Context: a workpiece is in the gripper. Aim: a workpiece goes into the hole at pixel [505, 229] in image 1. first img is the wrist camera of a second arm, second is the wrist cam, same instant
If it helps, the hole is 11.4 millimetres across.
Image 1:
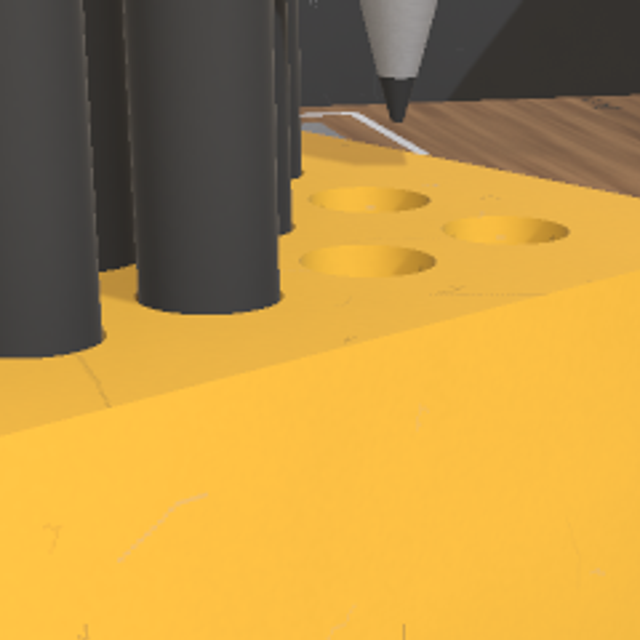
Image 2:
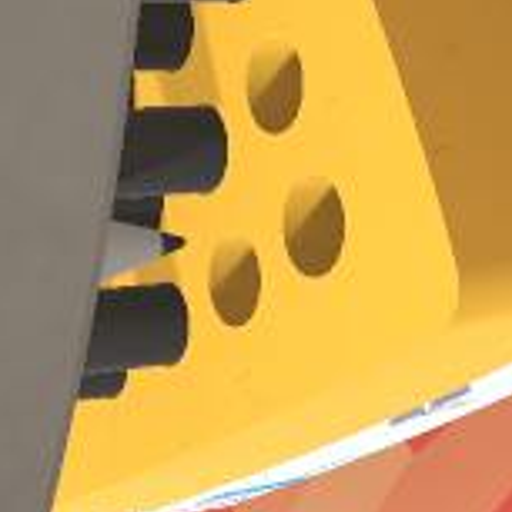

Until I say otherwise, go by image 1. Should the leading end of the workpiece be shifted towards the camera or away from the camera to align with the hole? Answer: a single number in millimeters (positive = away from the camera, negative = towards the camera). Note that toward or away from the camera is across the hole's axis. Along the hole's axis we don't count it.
5.6

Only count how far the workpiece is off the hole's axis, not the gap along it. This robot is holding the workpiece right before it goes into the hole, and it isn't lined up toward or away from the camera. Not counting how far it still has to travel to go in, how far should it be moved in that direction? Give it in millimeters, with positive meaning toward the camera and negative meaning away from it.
-5.6 mm
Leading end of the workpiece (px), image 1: [397, 121]
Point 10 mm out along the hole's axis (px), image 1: [508, 115]
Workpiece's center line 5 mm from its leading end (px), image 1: [397, 60]
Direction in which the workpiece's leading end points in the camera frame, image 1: [-0.04, 0.91, 0.41]
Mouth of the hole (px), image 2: [312, 225]
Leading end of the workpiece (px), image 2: [183, 242]
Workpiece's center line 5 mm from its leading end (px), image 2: [146, 245]
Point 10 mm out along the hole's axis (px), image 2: [239, 232]
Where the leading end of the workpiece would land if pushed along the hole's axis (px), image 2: [256, 235]
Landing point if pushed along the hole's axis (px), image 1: [397, 242]
